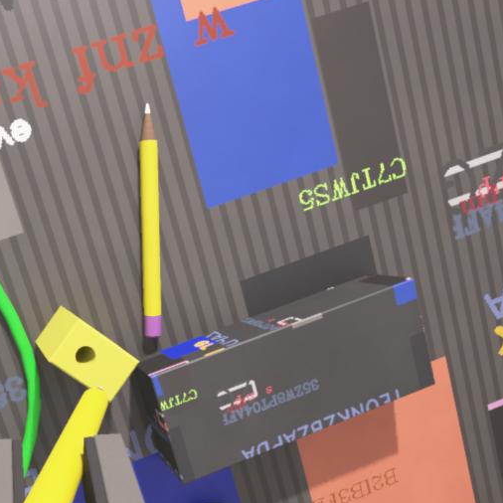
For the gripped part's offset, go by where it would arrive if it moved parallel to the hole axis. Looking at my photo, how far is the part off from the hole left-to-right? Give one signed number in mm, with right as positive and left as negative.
-5 mm
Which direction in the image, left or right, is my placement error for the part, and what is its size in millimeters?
Left, 5 mm
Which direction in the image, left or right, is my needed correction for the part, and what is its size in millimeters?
Right, 5 mm
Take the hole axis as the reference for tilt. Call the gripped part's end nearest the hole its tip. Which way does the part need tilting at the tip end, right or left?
Left
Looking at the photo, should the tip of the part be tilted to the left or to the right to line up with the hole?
To the left.
